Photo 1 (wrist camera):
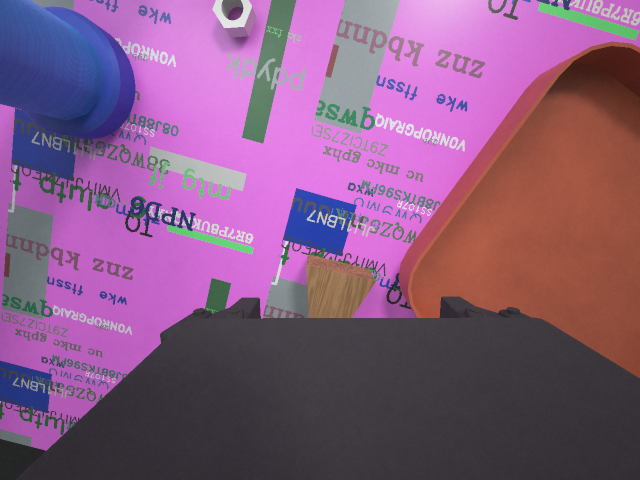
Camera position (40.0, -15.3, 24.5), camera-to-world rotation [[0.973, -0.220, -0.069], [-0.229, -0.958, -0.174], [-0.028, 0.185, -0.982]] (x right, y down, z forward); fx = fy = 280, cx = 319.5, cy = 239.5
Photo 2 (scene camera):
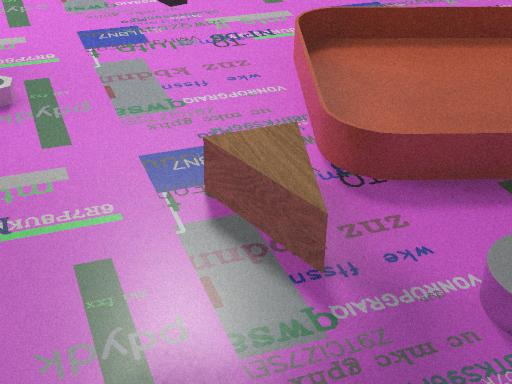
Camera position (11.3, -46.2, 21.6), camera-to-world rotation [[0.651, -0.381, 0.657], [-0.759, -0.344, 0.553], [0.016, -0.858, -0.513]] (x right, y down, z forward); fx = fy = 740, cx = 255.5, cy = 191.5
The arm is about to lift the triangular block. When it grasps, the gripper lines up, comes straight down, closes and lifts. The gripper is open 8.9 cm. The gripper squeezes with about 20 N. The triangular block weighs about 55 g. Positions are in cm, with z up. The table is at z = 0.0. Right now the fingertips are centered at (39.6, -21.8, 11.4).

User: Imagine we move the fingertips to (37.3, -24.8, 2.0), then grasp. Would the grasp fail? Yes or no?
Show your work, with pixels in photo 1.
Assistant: Open fingertips: (269, 305) and (373, 305)
Their height above the table: 2.0 cm
Way in: clear.
The fingers overlap it by 1.4 cm from their tips.
Width at the pads: 4.1 cm
Once gripped, the pads press on it about 15° from head-on.
Weight: about 55 g
Center of mass: (330, 301), 0.3 cm horizontally from the middle of where it's gripped
The pads can hold that.
Answer: No

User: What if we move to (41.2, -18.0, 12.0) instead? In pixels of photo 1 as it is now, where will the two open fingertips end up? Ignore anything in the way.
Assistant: (268, 242) and (466, 240)

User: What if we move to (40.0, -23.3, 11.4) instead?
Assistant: (276, 343) and (452, 343)
